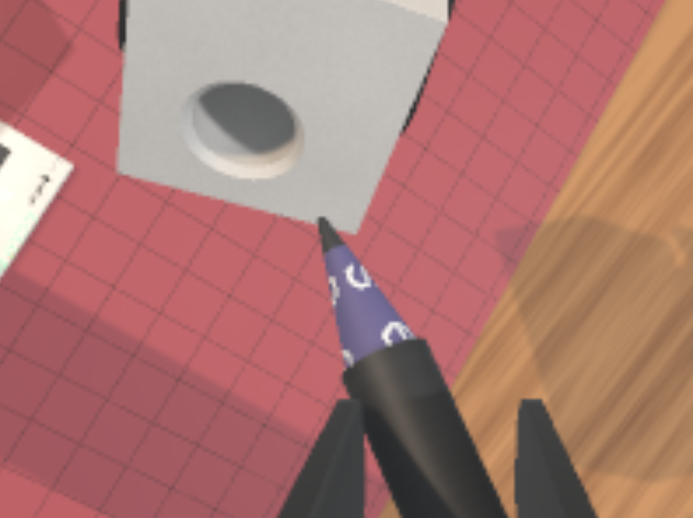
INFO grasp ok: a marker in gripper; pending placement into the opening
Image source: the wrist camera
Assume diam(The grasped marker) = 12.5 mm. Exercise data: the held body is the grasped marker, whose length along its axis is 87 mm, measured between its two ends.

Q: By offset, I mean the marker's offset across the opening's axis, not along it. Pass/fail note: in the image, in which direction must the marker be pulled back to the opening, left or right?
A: Left
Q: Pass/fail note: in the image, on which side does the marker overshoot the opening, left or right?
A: Right
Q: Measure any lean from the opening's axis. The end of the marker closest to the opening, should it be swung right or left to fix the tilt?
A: It should be swung right.
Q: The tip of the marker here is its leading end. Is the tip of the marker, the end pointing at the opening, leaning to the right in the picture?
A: No
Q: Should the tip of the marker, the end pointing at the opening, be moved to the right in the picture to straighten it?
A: Yes
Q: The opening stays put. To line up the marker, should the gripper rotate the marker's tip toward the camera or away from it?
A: Rotate the tip 13° away from the camera.
